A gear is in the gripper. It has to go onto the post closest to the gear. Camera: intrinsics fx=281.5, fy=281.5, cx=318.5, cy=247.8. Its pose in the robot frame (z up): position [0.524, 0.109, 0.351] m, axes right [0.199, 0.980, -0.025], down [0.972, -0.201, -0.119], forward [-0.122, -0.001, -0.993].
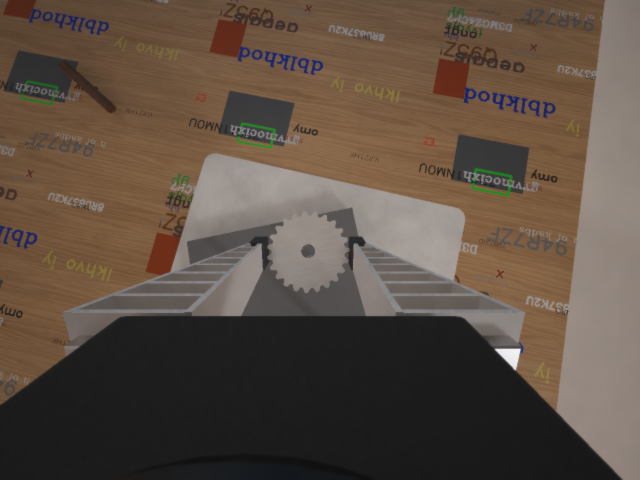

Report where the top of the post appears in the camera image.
[311, 259]
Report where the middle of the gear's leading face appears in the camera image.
[308, 252]
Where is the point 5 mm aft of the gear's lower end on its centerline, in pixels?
[308, 251]
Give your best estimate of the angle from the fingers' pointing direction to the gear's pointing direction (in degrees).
25°
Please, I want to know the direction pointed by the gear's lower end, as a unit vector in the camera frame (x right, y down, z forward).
[0.00, 0.16, 0.99]
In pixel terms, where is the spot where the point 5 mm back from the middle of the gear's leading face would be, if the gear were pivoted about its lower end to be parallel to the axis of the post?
[308, 251]
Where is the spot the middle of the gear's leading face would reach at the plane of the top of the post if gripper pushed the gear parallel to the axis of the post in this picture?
[311, 257]
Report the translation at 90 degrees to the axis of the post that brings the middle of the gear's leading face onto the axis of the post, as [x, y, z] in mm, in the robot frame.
[1.3, -0.3, 0.0]
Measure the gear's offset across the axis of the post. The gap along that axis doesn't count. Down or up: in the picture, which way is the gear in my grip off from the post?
up
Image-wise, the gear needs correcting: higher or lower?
Lower
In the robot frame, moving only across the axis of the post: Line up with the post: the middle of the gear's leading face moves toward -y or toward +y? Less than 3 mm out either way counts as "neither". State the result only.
neither
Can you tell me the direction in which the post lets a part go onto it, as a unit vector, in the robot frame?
[0.00, 0.00, -1.00]
